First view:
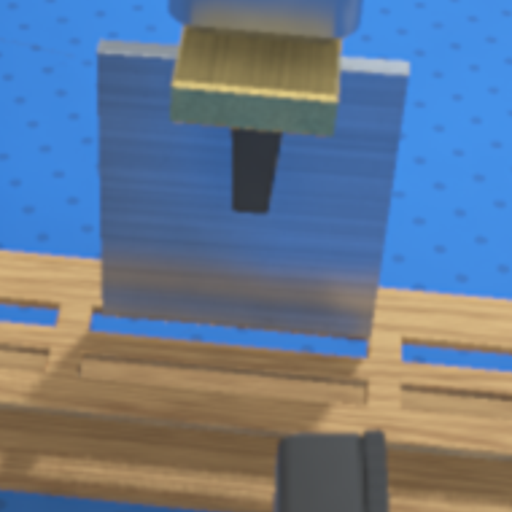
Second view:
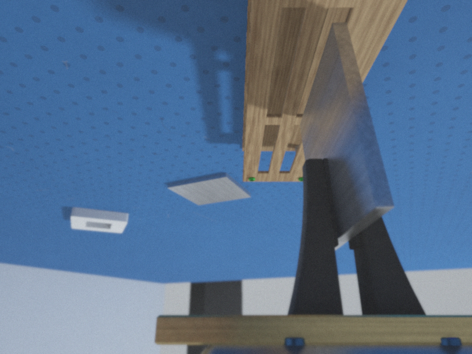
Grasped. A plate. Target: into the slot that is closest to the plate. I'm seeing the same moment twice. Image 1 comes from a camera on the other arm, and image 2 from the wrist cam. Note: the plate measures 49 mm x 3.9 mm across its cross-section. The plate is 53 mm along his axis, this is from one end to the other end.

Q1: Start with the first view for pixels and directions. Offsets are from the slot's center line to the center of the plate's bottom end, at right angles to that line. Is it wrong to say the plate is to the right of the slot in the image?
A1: No
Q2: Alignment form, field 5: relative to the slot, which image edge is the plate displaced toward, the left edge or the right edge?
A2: Right edge
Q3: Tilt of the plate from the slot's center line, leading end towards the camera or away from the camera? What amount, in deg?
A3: towards, 2 deg
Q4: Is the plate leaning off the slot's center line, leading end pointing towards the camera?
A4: yes
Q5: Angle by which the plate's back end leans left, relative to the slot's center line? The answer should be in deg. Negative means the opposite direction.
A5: 1
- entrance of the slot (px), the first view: [228, 331]
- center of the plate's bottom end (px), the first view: [236, 321]
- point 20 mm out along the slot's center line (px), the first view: [235, 245]
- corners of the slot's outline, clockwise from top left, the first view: [92, 306], [368, 333], [367, 356], [87, 328]
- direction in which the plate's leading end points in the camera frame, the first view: [-0.02, 0.68, 0.73]
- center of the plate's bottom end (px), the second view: [318, 83]
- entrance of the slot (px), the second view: [318, 74]
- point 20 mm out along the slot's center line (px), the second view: [324, 124]
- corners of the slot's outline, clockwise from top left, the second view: [329, 8], [352, 8], [311, 117], [296, 117]
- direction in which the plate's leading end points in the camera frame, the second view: [-0.04, -0.91, 0.42]
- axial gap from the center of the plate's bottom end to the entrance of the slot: 2.6 mm
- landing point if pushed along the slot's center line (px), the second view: [317, 77]
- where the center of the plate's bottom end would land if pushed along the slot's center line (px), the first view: [235, 331]
